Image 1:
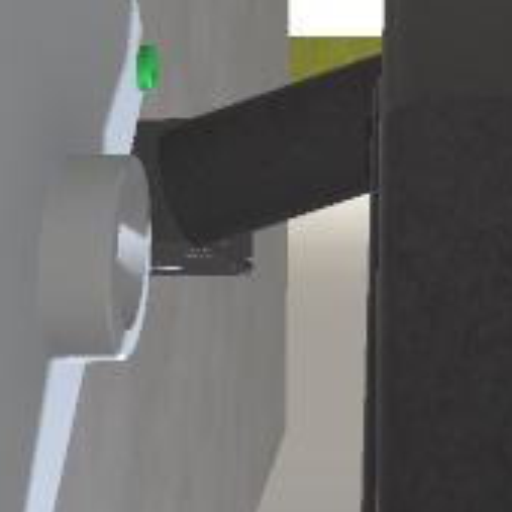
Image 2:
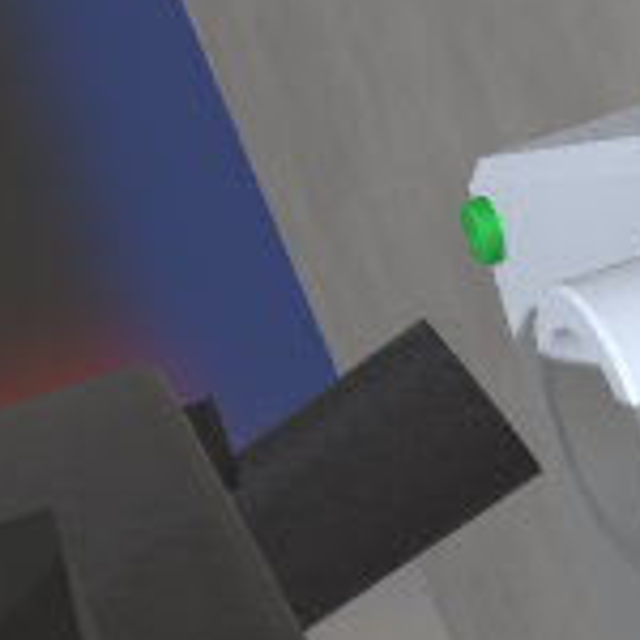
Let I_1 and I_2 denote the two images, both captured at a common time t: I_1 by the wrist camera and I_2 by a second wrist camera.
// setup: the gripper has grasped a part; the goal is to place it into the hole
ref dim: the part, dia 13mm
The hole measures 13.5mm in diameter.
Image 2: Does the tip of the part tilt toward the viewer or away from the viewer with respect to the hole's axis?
Toward
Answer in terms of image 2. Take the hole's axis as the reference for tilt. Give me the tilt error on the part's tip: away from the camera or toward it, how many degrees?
Toward the camera, 10°
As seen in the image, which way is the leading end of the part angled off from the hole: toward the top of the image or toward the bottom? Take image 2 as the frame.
top
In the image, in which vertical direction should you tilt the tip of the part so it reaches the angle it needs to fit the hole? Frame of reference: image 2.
Down
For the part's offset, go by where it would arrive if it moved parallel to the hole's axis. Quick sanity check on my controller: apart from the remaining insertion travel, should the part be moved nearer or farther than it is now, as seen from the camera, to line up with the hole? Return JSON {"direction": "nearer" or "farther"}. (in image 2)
{"direction": "nearer"}
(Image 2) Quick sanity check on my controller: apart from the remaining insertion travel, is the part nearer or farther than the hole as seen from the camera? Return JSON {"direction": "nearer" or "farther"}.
{"direction": "farther"}
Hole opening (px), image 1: x=132, y=254
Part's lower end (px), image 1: x=186, y=186
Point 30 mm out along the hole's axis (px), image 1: x=447, y=250
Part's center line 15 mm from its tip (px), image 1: x=320, y=141
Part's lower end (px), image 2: x=482, y=393
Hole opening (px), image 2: x=595, y=432
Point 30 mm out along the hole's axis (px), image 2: x=122, y=577
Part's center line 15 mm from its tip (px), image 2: x=298, y=522
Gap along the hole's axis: 4 mm
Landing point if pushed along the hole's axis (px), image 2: x=535, y=377
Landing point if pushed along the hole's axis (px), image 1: x=151, y=187
